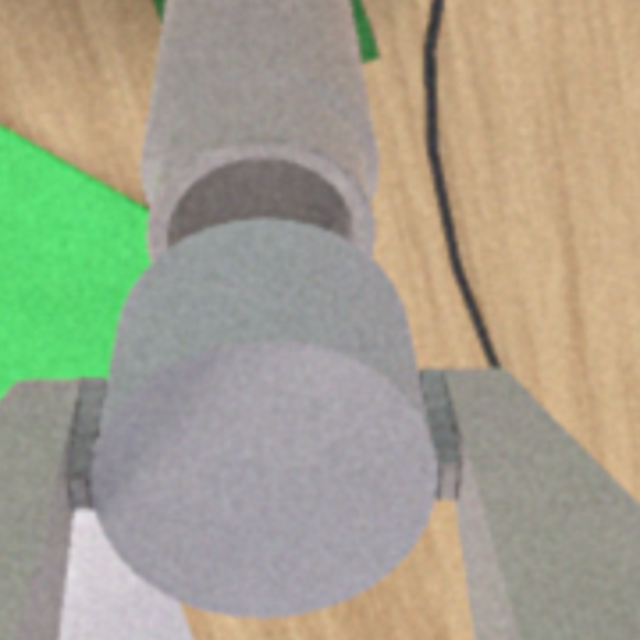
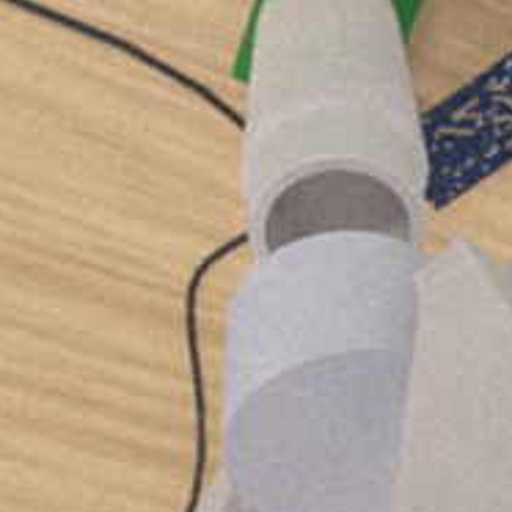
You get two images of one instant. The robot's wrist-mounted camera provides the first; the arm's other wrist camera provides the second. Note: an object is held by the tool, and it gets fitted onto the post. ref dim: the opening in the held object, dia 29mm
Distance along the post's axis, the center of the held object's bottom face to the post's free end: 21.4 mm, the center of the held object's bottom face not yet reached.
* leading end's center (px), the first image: [263, 347]
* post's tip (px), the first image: [261, 240]
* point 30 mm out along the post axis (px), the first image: [263, 399]
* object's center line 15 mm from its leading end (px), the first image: [264, 435]
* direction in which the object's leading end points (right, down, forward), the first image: [-0.05, -0.39, 0.92]
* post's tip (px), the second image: [337, 232]
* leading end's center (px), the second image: [342, 321]
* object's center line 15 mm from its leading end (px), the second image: [351, 403]
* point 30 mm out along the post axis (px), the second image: [344, 364]
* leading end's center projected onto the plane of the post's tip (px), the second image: [337, 232]
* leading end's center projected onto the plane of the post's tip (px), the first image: [262, 240]
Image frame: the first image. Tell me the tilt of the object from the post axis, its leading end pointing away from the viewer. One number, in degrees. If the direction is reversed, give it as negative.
3
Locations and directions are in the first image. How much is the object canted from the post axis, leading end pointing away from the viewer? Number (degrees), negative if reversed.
3
